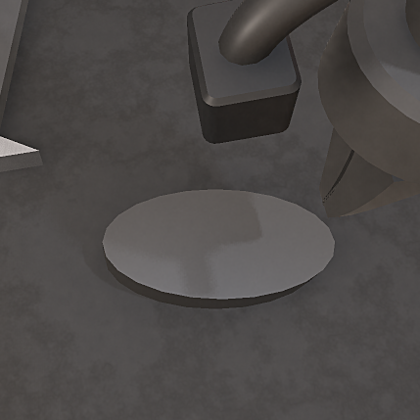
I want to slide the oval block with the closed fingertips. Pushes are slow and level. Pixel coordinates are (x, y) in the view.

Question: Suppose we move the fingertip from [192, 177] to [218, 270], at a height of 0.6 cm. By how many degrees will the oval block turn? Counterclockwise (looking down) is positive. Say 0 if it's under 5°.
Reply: 0
